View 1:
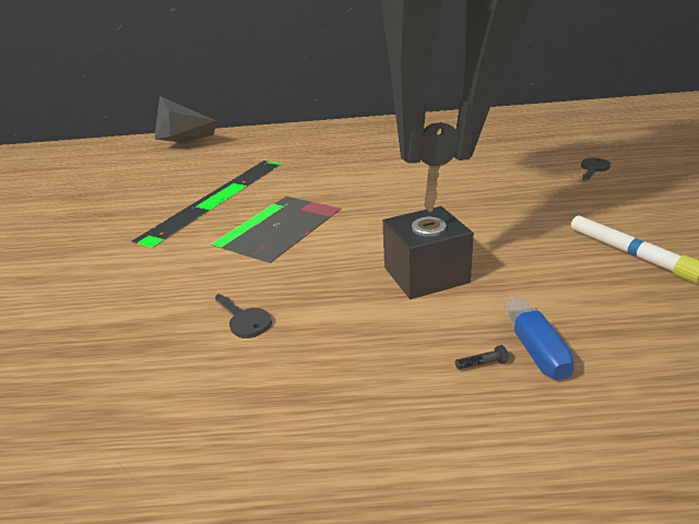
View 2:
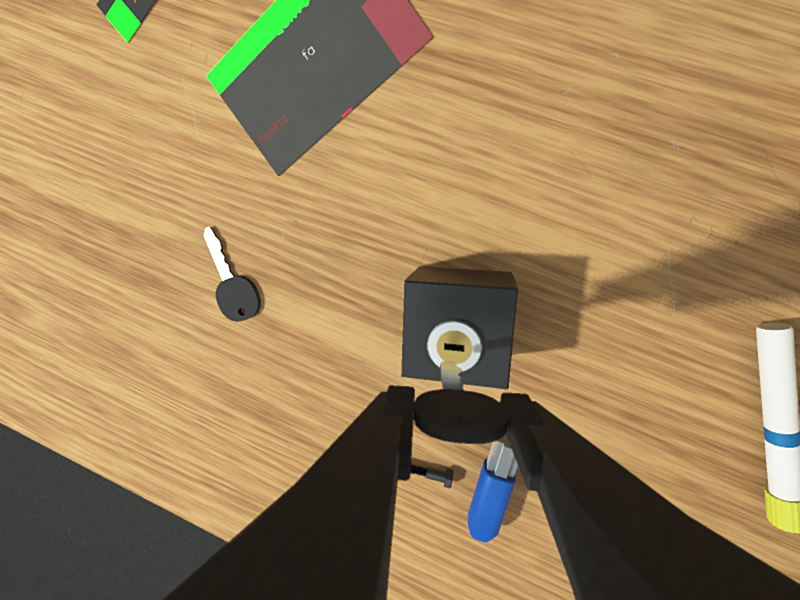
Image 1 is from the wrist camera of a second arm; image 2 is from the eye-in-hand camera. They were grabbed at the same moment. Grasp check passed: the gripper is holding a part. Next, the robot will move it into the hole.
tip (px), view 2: (449, 363)
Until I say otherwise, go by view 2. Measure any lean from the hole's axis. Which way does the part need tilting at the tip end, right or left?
Right
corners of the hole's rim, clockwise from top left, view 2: (444, 343), (464, 345), (464, 351), (443, 349)
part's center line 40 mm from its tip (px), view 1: (438, 138)
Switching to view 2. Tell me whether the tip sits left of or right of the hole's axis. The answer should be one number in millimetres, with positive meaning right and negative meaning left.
-0.3
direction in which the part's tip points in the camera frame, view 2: [0.08, -0.16, 0.98]
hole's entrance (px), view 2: (454, 347)
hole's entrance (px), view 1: (429, 224)
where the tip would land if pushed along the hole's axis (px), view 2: (452, 352)
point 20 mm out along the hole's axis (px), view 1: (429, 192)
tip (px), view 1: (429, 210)
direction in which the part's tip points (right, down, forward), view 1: [-0.04, 0.89, 0.45]
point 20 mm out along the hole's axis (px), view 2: (449, 369)
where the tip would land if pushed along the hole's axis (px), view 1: (429, 226)
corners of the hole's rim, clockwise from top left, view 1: (422, 224), (433, 222), (435, 223), (424, 226)
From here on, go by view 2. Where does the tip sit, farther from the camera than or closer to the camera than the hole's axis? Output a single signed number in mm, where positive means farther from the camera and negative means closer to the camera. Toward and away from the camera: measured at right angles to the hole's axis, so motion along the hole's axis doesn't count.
2.1
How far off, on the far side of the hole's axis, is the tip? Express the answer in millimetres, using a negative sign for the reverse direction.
2.1
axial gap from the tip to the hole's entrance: 9.6 mm
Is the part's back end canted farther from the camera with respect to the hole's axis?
no
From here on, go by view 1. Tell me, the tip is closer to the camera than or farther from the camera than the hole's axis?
closer
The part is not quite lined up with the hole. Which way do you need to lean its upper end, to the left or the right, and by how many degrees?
To the left, 6°
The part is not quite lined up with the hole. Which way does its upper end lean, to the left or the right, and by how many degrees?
To the right, 6°
